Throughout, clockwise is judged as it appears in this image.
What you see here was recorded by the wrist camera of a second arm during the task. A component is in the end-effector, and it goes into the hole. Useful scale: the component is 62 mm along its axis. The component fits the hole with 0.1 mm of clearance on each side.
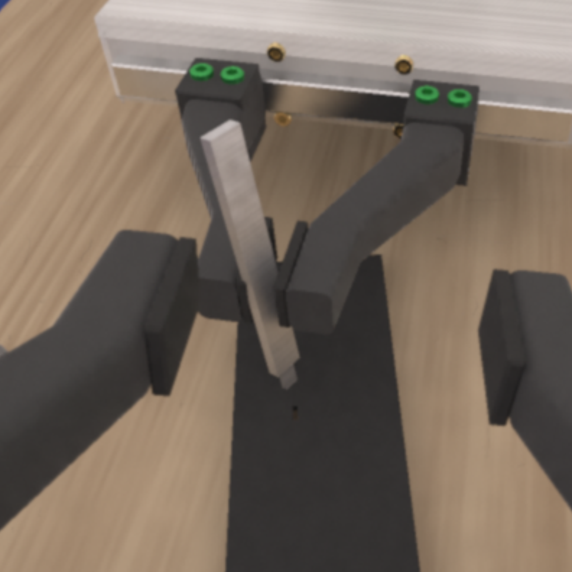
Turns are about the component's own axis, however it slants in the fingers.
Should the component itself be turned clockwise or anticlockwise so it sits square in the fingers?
Anticlockwise
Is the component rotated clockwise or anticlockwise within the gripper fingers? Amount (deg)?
28.1° clockwise
